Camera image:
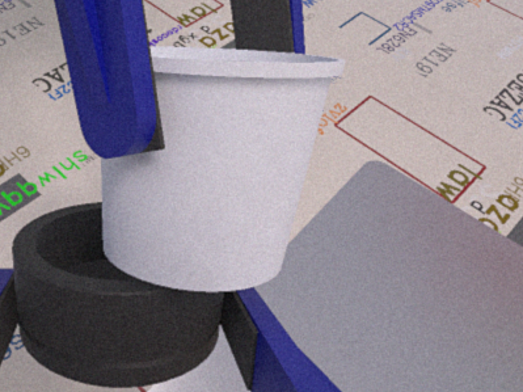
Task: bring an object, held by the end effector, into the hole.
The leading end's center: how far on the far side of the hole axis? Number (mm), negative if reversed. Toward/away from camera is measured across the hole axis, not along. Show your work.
Leading end at (190, 249), hole at (119, 238)
Gap along the axis ≈ 2.9 mm
Pushed straight in, it lands at (189, 261)
Its miss has a component of 20.2 px closer to the camera
Scale that way ≈ 1.99 px/mm
Offset = 20.2 / 1.99 = 10.2 mm
Answer: -10.2
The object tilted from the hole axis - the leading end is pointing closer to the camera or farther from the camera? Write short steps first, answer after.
If it were straight, the object would be seen about 64° from end-on
It's seen about 67° from end-on
Its rear end leans 67 - 64 = 3° farther from the camera, so its leading end points closer to the camera
Answer: closer
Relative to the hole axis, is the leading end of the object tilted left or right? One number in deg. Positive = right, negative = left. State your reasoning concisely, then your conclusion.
Leading end at (190, 249)
30 mm back along its center line: (207, 100)
If it were straight, that would be at (202, 101)
The difference has a component of 5.3 px right
At about 5.55 px/mm, that's 5.3 / 5.55 = 1.0 mm
Its rear end leans asin(1.0 / 30) = 2° that way, so its leading end points left
Answer: -2
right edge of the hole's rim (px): (205, 242)
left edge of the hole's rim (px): (36, 235)
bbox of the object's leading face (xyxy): [104, 219, 281, 291]
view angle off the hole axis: 65°
